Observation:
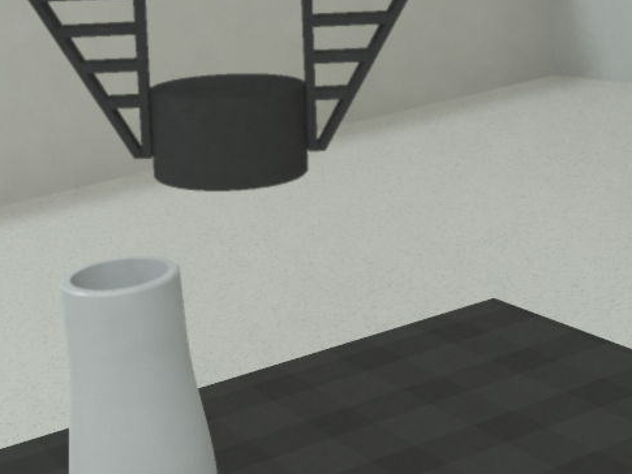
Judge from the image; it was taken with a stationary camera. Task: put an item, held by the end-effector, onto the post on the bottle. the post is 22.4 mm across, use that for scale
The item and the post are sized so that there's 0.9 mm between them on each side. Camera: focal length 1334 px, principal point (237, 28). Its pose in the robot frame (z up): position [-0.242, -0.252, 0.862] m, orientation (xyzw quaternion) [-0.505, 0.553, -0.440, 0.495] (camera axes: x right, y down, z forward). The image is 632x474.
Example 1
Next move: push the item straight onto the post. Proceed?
Not yet. Swing the item's tail end 3° left, pivoting on its leading end. Move the item 22.2 mm left and 9.4 mm away from the camera. Then push it straight on.
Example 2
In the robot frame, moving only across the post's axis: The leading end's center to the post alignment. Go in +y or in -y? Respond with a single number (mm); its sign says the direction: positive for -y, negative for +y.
-22.8
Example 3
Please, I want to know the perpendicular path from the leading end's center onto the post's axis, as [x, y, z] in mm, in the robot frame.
[7.6, 22.8, 0.0]
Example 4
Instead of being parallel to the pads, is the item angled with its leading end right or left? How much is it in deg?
0°
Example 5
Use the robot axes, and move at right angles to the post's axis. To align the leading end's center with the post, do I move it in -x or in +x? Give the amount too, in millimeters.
7.6 mm +x
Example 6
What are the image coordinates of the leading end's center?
(231, 172)
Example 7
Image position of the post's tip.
(119, 273)
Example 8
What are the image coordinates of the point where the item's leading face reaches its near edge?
(237, 191)
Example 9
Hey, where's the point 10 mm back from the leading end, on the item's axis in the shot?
(228, 117)
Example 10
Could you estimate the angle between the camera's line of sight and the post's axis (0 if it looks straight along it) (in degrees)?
73
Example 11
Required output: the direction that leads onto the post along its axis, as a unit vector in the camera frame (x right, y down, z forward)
[0.10, 0.99, 0.12]
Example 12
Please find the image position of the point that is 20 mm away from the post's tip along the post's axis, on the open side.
(106, 168)
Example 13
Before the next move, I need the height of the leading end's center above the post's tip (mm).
18.6
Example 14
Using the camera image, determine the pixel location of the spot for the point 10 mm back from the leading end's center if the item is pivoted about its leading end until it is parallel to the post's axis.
(225, 117)
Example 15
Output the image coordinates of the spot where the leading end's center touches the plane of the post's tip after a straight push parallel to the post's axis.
(241, 273)
